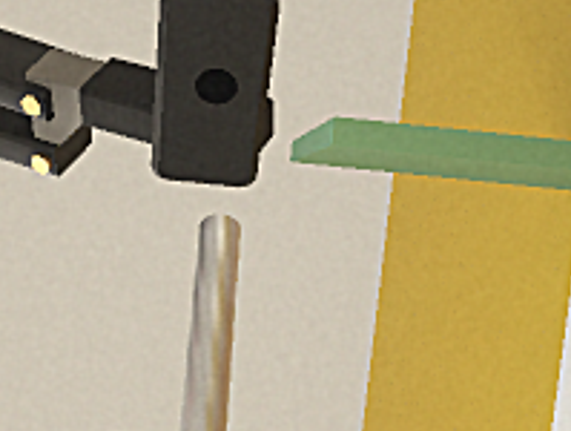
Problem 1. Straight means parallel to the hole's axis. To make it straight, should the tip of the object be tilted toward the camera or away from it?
The tip should be tilted 2° away from the camera.
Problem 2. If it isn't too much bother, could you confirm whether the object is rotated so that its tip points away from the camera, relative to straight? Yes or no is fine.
No
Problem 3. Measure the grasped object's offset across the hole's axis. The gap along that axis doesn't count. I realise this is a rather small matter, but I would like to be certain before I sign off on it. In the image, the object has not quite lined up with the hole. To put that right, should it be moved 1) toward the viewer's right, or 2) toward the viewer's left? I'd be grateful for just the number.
2
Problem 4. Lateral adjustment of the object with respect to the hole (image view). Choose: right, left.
Left
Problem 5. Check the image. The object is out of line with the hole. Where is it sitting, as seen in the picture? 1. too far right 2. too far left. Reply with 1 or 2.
1
